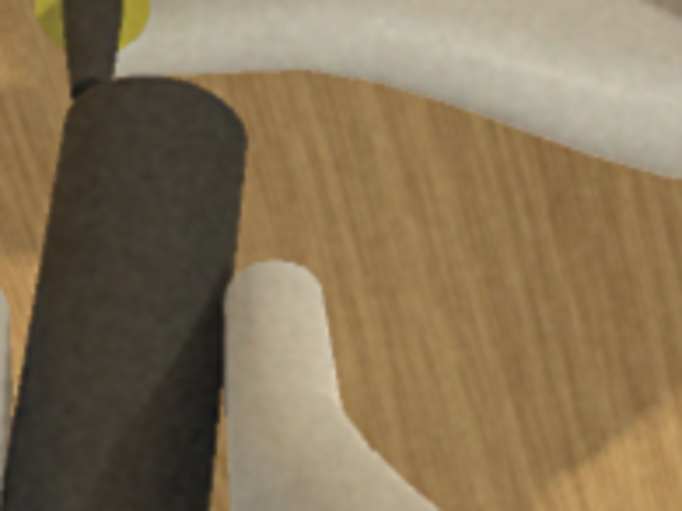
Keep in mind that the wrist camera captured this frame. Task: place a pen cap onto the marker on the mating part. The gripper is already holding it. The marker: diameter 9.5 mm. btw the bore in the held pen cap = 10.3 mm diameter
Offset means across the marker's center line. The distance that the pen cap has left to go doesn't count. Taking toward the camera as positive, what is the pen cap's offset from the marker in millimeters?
-2.1 mm

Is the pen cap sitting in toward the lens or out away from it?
out

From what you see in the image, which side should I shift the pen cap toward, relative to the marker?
The left

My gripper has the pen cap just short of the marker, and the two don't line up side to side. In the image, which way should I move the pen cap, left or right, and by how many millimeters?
Left, 4.5 mm

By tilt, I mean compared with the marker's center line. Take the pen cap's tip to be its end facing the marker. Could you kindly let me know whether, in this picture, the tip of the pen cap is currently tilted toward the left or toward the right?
The tip is tilted toward the right.

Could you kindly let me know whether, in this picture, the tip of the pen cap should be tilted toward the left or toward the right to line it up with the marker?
The tip should be tilted toward the left.

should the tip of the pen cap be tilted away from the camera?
yes

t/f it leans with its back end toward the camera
false

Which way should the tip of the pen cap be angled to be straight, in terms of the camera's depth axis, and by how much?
Away from the camera, 14°
